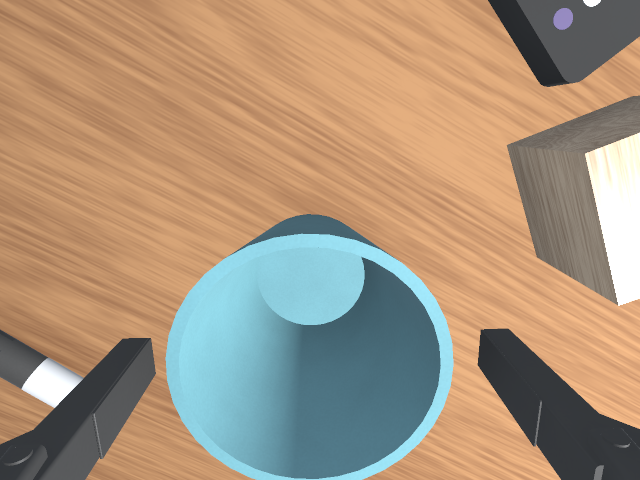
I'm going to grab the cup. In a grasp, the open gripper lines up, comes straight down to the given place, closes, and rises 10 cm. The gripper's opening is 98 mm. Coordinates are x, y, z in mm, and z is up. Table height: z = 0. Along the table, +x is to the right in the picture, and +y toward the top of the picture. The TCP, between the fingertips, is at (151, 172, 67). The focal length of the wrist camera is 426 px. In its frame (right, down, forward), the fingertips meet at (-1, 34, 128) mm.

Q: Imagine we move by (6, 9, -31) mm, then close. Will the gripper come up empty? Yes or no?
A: No

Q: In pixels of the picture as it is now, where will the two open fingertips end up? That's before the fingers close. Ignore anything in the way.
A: (198, 289) and (464, 283)

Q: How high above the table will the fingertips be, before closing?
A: 36 mm
